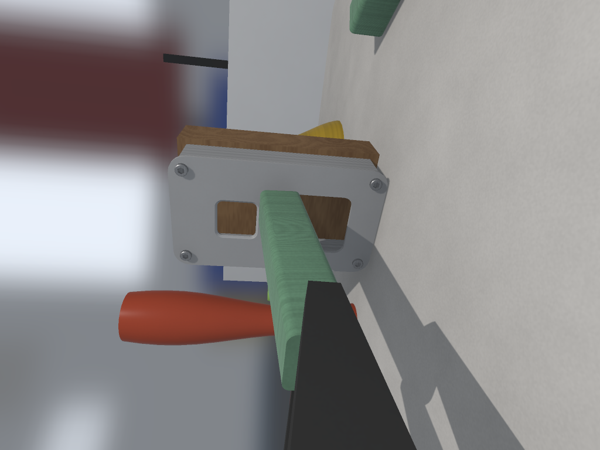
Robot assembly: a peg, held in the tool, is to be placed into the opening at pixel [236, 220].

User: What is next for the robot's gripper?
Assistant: Swing the peg's back end 5° left and 4° farther from the camera, pivoting on its leading end. Shift the peg 0.018 m left and 0.008 m farther from the camera. Then slide it straight in.

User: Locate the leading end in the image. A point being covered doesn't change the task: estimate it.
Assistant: (279, 209)

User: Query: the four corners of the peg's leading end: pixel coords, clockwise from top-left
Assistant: (260, 189), (300, 191), (296, 226), (258, 226)

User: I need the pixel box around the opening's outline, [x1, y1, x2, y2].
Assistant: [216, 201, 257, 237]

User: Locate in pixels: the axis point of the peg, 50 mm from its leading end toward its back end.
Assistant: (297, 276)

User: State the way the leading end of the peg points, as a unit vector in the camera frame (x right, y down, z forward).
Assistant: [-0.16, -0.45, 0.88]

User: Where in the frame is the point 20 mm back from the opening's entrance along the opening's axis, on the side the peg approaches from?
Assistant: (232, 245)

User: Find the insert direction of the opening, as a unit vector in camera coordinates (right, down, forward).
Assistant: [-0.07, -0.50, 0.86]

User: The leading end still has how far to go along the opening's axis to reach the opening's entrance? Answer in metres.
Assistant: 0.002 m

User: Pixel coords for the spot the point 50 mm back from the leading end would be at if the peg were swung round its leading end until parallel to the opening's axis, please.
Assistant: (282, 285)

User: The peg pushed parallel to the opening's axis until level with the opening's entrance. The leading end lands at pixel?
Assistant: (278, 206)

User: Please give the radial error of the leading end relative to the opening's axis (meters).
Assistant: 0.019 m
